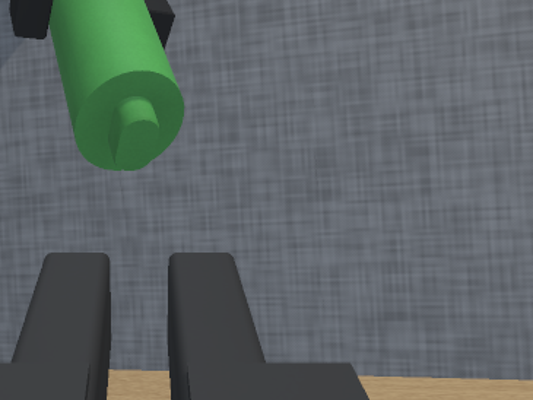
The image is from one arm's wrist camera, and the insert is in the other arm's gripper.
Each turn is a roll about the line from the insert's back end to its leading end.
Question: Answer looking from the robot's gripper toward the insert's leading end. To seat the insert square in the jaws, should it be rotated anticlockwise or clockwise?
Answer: Anticlockwise
